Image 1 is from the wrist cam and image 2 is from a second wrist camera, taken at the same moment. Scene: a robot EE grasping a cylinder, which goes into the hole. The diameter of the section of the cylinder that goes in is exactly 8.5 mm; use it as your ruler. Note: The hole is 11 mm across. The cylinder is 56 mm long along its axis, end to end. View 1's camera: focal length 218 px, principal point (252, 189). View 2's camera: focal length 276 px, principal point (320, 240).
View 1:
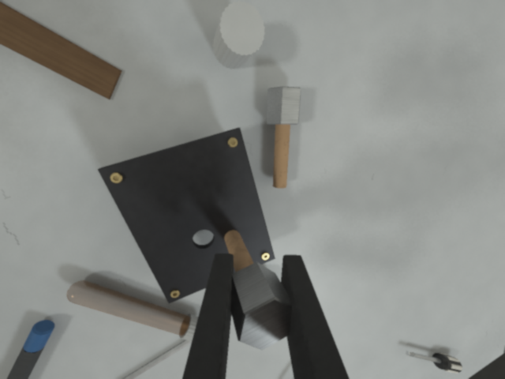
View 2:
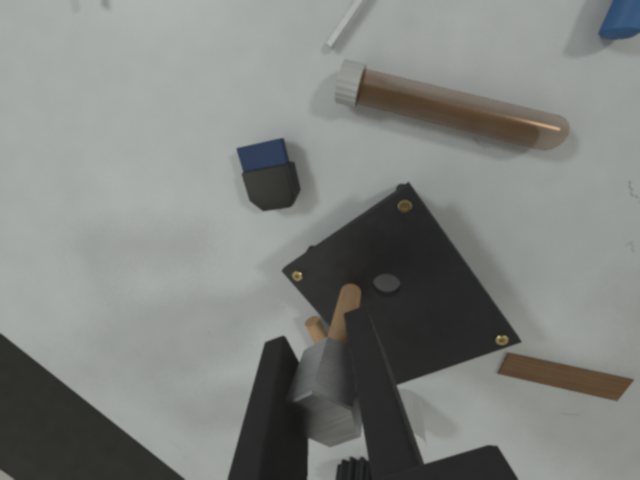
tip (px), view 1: (232, 237)
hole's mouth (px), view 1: (203, 239)
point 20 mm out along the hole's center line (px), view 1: (206, 262)
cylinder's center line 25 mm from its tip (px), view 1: (243, 265)
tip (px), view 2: (350, 292)
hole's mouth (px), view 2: (386, 285)
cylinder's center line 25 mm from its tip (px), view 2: (341, 333)
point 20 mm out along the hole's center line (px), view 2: (385, 317)
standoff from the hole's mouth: 0.2 mm
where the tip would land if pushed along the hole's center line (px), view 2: (351, 292)
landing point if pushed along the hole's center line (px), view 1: (232, 237)
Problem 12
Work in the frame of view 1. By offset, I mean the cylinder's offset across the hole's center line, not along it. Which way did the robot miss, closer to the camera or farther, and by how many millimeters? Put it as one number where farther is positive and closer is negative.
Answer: +4.0 mm
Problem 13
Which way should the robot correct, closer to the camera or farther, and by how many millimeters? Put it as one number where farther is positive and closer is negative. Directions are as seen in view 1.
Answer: -4.0 mm
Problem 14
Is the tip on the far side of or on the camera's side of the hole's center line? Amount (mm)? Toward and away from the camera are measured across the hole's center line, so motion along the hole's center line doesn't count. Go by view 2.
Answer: 5.8 mm to the far side
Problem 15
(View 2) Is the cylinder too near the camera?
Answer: No
